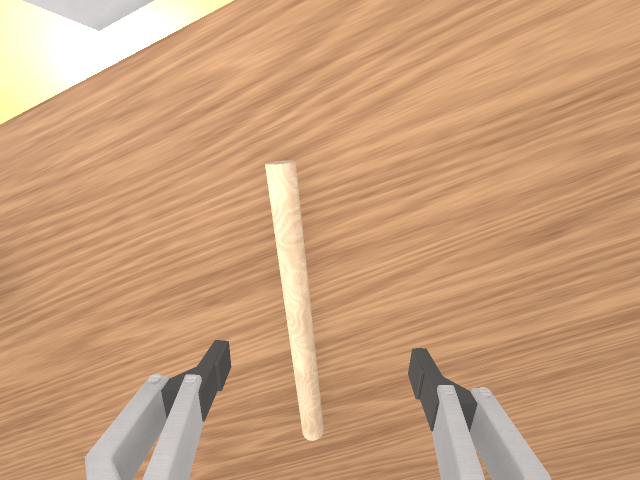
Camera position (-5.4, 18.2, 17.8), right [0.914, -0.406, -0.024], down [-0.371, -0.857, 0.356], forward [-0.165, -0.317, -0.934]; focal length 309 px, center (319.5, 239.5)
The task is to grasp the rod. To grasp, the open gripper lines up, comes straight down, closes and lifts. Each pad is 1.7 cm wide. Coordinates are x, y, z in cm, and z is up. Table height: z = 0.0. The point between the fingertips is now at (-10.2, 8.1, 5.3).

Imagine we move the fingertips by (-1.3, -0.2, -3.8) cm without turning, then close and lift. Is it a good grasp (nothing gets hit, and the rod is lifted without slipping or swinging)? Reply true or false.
false
